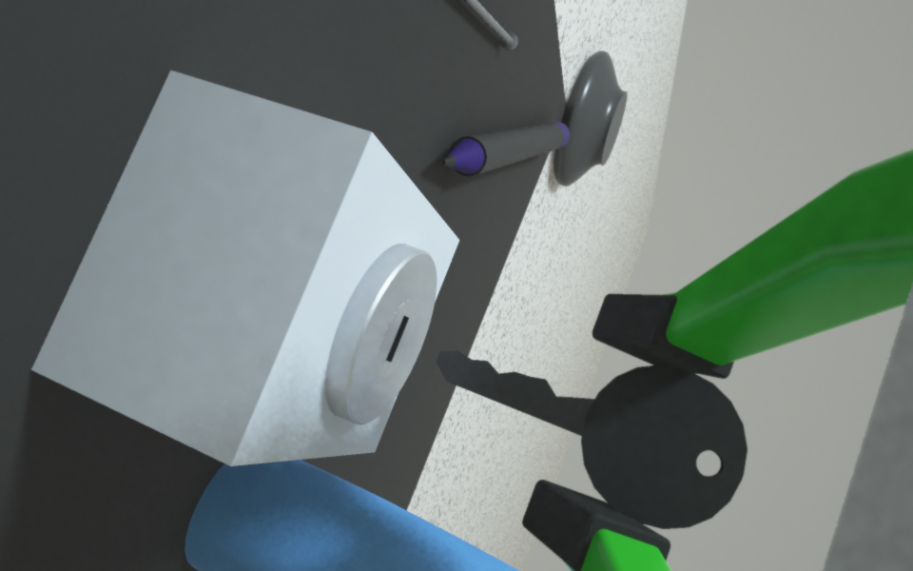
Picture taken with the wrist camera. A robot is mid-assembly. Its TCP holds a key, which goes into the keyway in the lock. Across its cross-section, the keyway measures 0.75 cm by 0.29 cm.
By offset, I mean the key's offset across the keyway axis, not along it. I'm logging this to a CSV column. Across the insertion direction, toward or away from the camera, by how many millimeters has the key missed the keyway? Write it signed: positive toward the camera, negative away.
-14
